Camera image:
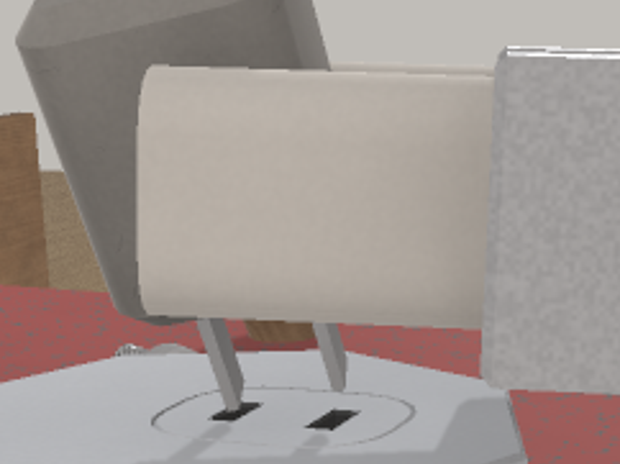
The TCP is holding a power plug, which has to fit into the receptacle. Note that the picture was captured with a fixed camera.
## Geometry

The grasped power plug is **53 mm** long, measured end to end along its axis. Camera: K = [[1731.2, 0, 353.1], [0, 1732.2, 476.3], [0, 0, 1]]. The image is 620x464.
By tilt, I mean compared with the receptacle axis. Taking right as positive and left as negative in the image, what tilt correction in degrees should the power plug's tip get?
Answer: -13°
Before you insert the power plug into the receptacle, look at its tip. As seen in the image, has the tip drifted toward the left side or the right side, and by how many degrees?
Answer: The right side, 13 degrees
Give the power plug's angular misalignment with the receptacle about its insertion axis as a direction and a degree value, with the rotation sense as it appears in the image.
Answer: anticlockwise 18 deg
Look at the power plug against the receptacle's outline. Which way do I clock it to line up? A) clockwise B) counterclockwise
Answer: A
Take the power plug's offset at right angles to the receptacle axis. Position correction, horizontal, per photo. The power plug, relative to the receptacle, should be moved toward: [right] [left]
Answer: Left
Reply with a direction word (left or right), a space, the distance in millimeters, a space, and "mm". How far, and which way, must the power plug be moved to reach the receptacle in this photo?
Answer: left 0.7 mm
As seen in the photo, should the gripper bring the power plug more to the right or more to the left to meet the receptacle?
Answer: It should bring it more to the left.
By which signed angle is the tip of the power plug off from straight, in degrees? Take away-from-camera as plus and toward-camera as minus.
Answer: +16°
